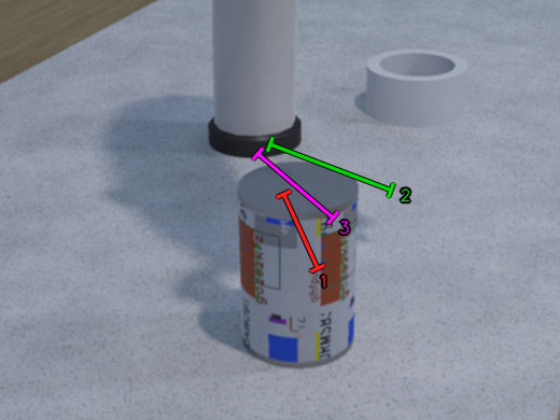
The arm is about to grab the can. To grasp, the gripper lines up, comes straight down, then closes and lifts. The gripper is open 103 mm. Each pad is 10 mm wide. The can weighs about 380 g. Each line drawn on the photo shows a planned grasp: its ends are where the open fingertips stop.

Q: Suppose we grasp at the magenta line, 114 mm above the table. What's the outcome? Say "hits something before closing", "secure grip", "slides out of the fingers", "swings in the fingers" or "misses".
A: misses
